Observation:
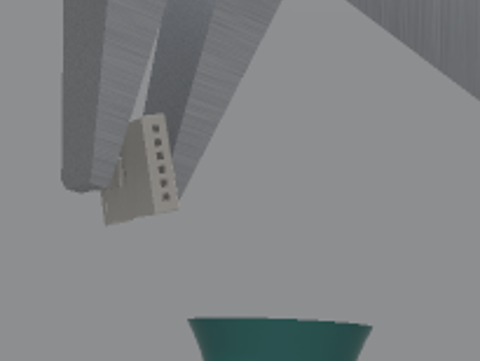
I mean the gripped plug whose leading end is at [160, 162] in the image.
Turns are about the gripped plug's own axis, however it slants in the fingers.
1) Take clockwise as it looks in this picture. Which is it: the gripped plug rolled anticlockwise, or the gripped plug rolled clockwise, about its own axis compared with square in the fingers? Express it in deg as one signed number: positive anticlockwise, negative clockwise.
24.2
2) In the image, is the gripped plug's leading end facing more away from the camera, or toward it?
toward
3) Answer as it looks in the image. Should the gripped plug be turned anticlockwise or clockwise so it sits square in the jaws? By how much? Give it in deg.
24.2° clockwise
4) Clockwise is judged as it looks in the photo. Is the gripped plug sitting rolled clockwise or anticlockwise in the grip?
anticlockwise
